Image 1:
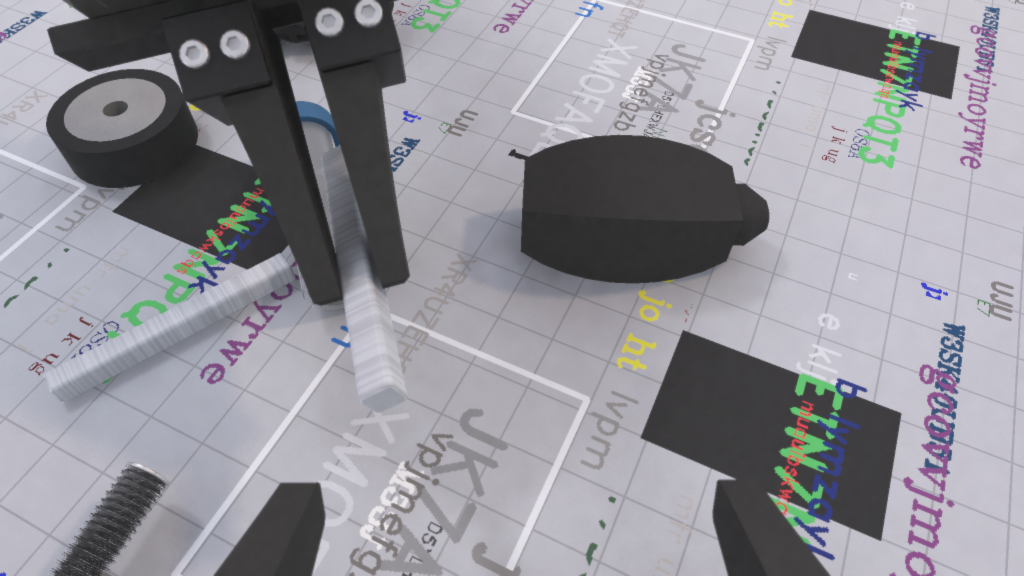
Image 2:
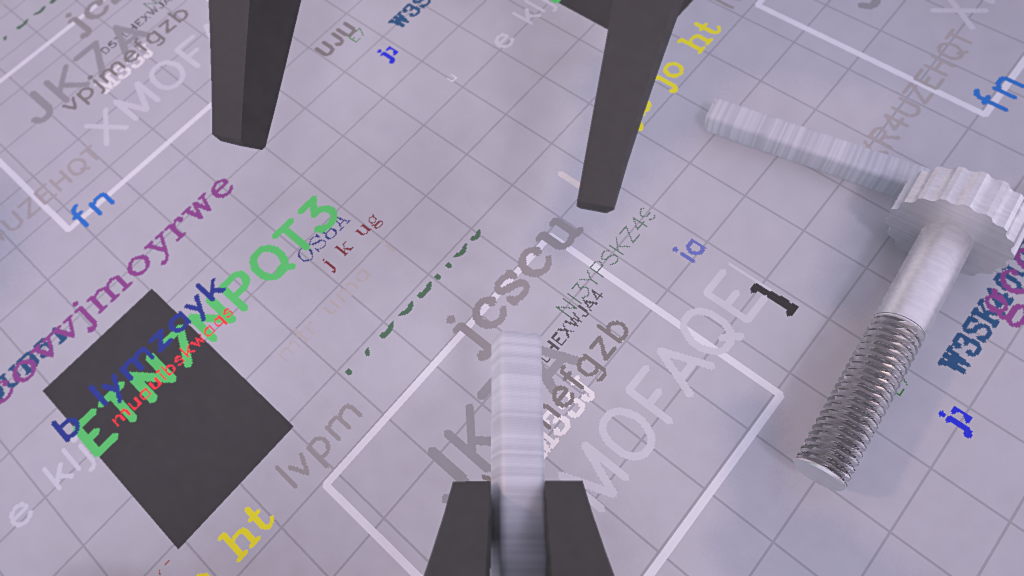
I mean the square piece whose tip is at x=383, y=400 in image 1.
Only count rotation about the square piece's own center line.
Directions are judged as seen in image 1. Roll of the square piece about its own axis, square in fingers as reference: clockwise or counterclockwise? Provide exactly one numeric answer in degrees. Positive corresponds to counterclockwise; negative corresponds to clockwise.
17
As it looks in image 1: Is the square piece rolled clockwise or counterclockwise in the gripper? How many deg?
counterclockwise, 17°
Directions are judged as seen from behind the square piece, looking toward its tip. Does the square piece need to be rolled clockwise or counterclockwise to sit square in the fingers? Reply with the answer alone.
counterclockwise
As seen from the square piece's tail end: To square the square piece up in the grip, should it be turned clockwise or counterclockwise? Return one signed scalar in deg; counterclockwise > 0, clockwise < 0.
17
